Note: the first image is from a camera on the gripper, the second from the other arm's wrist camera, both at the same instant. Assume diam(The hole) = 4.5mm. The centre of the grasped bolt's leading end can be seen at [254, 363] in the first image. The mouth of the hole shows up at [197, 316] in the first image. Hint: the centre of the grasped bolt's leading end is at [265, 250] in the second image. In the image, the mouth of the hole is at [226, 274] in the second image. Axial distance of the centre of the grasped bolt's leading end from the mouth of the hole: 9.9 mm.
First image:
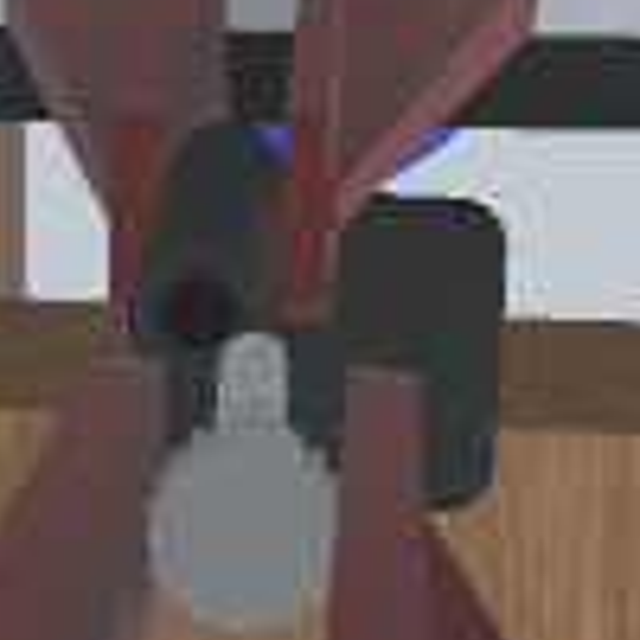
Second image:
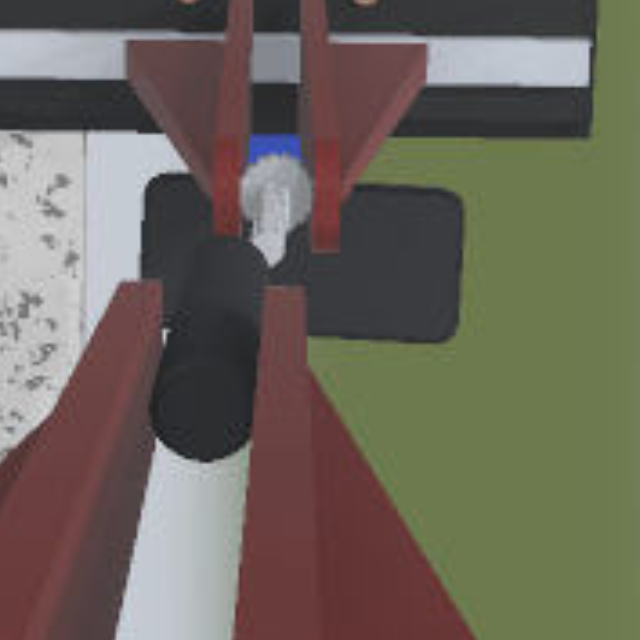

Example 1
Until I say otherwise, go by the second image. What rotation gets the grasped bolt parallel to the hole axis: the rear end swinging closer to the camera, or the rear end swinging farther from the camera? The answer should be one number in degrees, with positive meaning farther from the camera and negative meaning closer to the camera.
-1
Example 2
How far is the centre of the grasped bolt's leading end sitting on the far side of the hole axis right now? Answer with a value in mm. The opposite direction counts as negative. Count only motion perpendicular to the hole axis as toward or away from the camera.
-0.6
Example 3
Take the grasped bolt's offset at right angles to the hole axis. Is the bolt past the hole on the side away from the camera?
No
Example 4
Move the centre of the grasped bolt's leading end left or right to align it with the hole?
Left
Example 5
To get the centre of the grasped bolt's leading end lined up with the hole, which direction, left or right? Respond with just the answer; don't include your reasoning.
Left
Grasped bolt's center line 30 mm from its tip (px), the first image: [247, 515]
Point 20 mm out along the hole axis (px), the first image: [178, 404]
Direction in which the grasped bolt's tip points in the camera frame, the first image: [-0.02, -0.17, 0.99]
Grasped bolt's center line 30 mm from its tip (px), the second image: [275, 194]
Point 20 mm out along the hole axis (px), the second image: [234, 229]
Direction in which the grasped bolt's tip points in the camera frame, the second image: [-0.05, 0.18, -0.98]
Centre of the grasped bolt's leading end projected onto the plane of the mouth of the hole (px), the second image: [263, 273]
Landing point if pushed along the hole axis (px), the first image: [259, 321]
